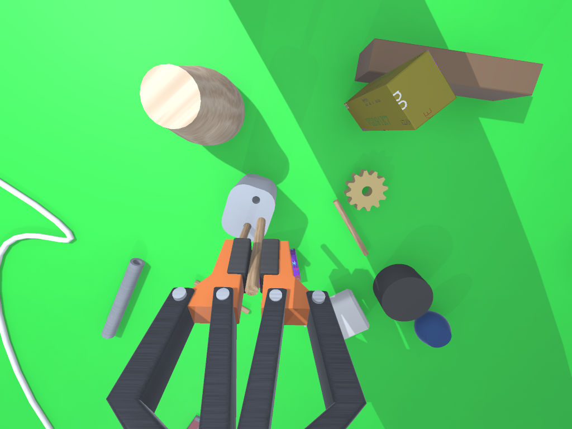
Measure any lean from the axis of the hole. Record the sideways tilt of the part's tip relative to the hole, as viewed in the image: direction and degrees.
Left, 3°

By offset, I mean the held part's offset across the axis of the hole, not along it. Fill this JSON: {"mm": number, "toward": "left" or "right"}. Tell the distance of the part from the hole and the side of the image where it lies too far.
{"mm": 7.1, "toward": "right"}

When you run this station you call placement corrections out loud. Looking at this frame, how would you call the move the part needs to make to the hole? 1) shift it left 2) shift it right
1

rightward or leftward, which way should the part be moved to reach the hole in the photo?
leftward

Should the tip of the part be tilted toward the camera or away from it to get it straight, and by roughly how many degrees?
Away from the camera, 6°

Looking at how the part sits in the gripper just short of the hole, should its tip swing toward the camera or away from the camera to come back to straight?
Its tip should swing 6° away from the camera.

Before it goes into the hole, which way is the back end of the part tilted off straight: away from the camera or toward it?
The back end is tilted 6° away from the camera.

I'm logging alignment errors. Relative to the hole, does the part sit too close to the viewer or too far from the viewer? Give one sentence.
It sits too far from the viewer.
